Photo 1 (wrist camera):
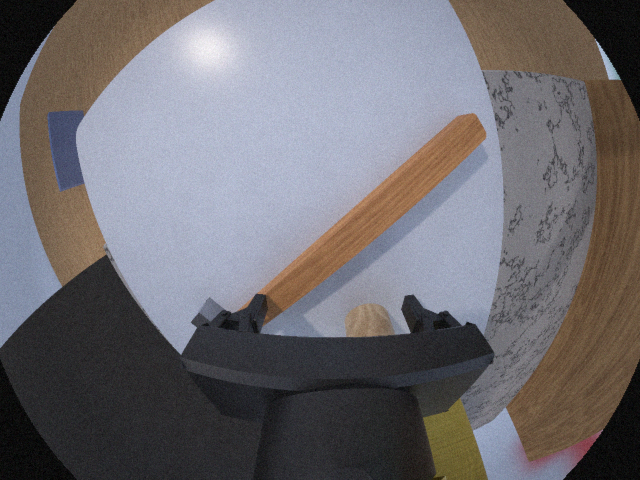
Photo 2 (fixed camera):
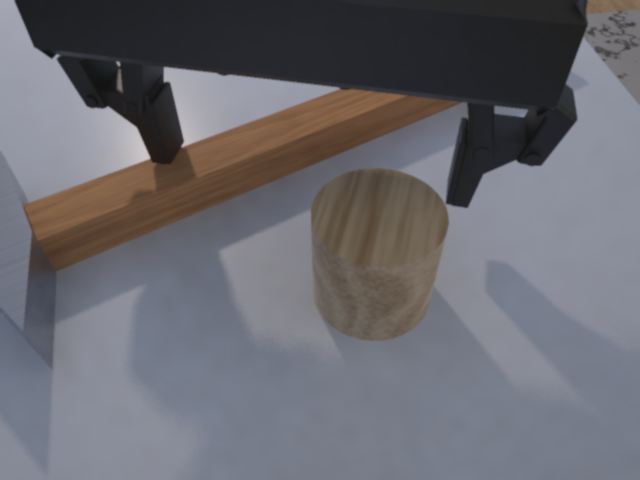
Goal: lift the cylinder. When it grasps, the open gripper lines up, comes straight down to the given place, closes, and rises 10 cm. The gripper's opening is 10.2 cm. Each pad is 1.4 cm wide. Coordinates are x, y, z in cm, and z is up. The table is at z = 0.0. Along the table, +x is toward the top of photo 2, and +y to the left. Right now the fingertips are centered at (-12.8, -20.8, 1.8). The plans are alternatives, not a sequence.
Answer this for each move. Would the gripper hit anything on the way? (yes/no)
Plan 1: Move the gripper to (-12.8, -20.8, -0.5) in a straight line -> yes
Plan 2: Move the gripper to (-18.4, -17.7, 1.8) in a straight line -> yes
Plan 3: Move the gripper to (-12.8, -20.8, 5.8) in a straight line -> no
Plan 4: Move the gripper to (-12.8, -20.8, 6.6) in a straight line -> no
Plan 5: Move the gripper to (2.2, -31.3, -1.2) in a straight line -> yes
